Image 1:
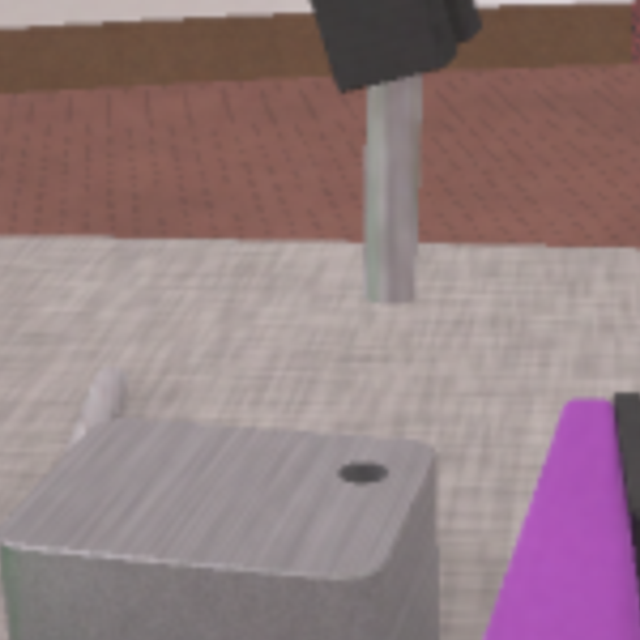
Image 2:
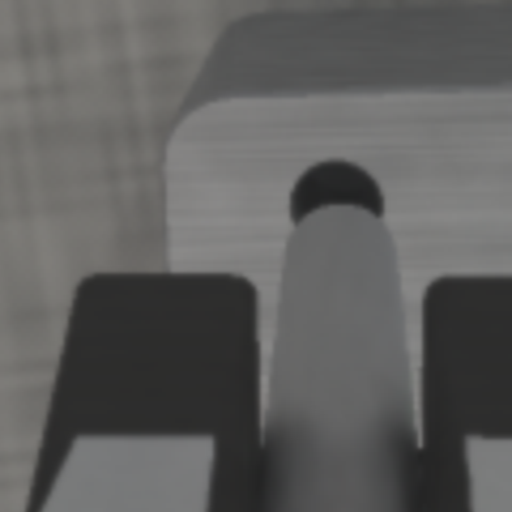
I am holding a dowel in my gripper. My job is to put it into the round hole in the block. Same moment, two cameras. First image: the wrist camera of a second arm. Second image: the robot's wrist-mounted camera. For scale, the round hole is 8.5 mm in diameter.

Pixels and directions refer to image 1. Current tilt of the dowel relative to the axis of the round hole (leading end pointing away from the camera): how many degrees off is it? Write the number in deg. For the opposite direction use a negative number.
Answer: +3
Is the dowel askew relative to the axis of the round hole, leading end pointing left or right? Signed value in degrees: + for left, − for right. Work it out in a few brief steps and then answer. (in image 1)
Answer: Leading end at [389, 295]
30 mm back along its center line: [394, 109]
If it were straight, that would be at [386, 107]
The difference has a component of 7.2 px right
At about 6.63 px/mm, that's 7.2 / 6.63 = 1.1 mm
Its tail end leans asin(1.1 / 30) = 2° that way, so its leading end points left
Answer: +2
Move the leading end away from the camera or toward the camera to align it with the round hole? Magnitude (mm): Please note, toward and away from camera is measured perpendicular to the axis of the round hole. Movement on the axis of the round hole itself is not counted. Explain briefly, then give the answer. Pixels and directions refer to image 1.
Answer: Image 1: leading end at [389, 295], round hole at [363, 472]
Image 2: leading end at [340, 260], round hole at [336, 206]
Let g be the gap along the axis, d the offset away from image 1's camera, and s the offset to the right in image 1
s ≈ 4.7 mm
In image 1 it looks 27.5 mm out along the axis: 0.91 g + 0.41 d = 27.5
In image 2 it looks 0.9 mm across the axis (right is positive): -0.92 d - 0.39 s = 0.9
Solving: g = 31.6 mm, d = -3.0 mm
Answer: 3.0 mm away
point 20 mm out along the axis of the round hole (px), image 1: [360, 358]
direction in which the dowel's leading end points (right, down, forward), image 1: [-0.04, 0.93, 0.38]
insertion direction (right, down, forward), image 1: [0.00, 0.94, 0.33]
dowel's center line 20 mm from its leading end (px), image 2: [340, 348]
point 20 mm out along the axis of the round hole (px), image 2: [326, 279]
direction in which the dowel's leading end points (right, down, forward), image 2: [0.00, -0.07, 1.00]
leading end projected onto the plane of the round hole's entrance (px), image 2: [354, 148]
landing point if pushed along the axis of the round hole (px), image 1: [392, 479]
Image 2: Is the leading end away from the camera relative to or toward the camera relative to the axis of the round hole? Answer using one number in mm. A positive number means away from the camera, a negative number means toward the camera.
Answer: -5.5
